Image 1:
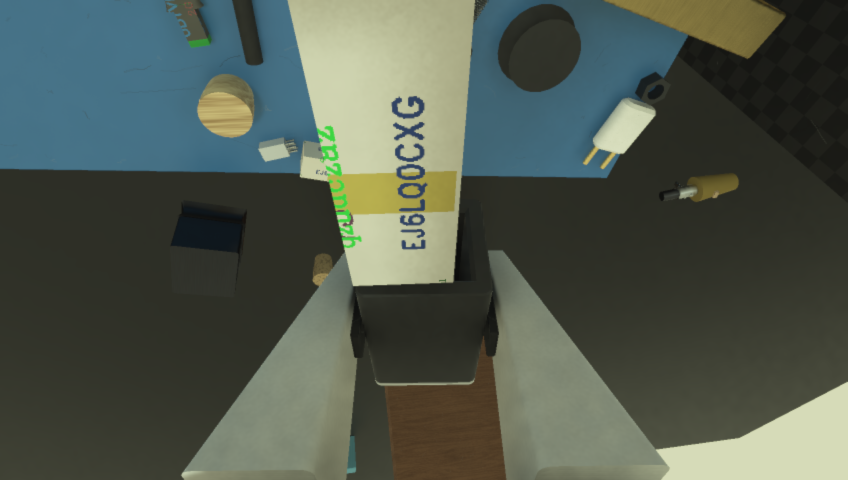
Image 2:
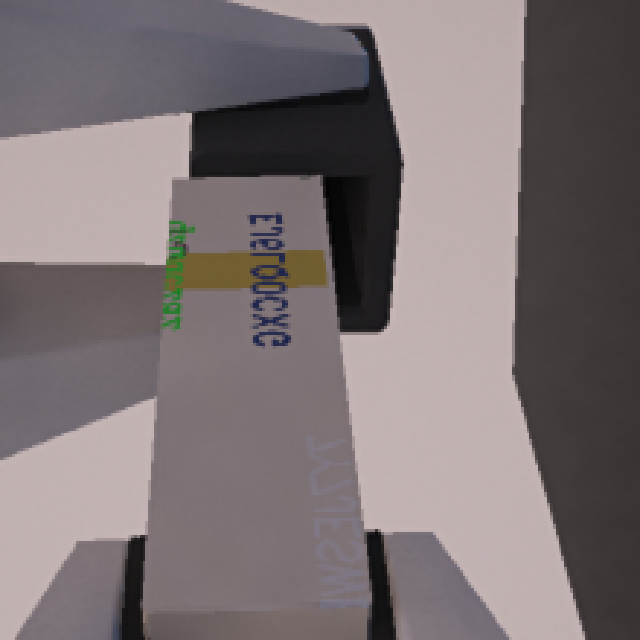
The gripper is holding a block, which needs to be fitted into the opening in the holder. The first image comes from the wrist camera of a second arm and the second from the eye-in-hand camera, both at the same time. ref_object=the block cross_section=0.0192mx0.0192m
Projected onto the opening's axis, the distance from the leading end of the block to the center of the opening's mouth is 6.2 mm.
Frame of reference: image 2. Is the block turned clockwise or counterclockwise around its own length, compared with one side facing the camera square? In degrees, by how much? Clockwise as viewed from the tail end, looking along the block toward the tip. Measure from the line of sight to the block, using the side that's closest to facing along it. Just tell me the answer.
0 deg
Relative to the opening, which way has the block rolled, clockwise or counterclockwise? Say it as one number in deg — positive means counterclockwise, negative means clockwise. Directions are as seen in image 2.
2
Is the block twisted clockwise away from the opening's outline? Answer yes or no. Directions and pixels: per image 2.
No
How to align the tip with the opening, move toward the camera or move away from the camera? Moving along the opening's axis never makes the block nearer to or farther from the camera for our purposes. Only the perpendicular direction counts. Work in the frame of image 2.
Away
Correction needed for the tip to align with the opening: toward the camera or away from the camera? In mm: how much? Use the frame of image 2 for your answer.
Away, 4.7 mm
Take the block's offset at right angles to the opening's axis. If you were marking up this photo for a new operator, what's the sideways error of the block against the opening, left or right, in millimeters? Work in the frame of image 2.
Left, 6.2 mm
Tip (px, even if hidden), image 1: (402, 247)
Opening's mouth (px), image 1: (423, 242)
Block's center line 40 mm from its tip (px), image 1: (390, 59)
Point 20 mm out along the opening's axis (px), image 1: (422, 174)
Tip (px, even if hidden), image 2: (248, 242)
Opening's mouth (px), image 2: (293, 247)
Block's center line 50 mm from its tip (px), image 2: (253, 476)
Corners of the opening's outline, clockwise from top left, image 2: (221, 180), (371, 180), (361, 309), (222, 309)
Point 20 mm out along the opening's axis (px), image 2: (300, 324)
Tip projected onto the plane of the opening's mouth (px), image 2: (247, 219)
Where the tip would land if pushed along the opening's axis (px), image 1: (404, 265)
